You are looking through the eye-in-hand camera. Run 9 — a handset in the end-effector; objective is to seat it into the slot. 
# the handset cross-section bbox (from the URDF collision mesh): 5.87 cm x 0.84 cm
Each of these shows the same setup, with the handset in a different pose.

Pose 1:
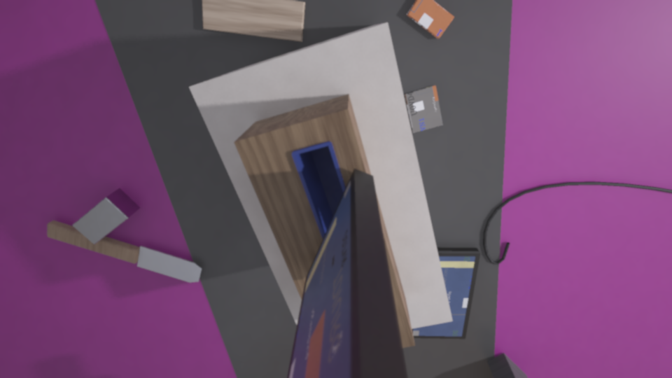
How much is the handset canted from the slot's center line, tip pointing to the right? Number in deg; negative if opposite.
0
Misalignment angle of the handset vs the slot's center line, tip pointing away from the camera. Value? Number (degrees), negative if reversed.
2
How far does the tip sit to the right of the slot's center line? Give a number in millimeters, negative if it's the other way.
1.6
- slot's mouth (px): [334, 217]

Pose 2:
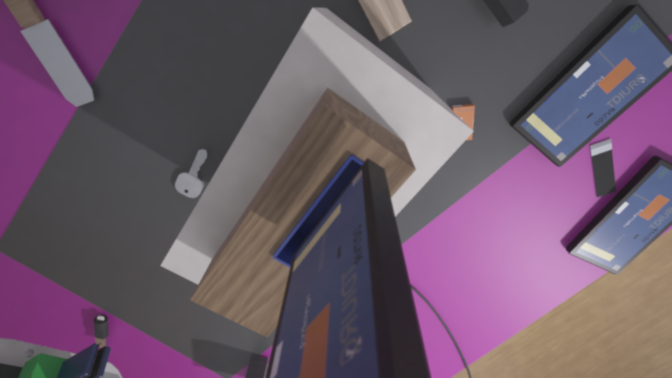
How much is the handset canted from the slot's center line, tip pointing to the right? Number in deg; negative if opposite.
0
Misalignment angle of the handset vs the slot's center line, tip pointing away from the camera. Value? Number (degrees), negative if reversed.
0
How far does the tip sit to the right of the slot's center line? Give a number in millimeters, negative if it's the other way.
5.0
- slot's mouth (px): [323, 219]

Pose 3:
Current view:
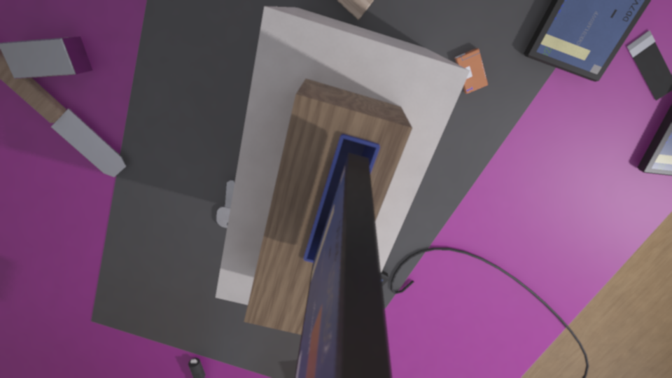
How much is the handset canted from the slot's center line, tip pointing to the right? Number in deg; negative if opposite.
1
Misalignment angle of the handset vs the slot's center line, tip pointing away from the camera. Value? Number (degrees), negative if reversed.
0
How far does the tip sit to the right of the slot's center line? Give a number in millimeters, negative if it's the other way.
0.1
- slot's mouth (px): [338, 208]

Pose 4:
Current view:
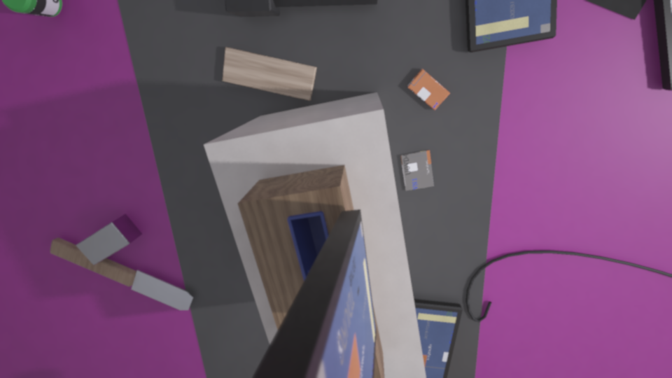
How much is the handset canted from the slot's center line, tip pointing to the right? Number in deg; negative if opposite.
5
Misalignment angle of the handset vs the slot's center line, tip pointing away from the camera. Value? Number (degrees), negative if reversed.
9
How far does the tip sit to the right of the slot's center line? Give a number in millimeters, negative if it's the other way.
18.1
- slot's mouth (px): [320, 277]

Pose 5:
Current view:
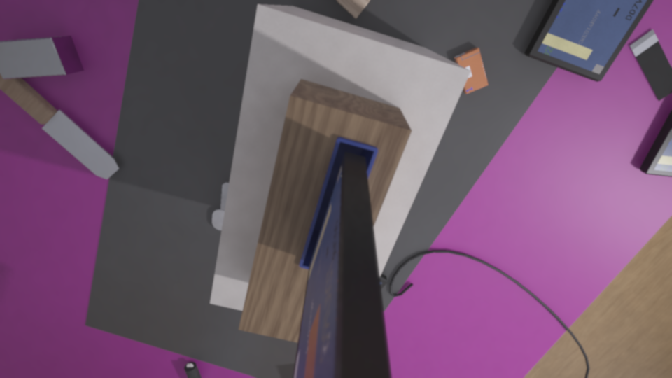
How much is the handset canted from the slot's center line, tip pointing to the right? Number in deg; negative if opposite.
0
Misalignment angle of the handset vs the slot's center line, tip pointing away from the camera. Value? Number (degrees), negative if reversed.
0
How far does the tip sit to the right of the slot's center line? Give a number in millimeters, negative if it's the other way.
0.0
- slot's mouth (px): [335, 213]
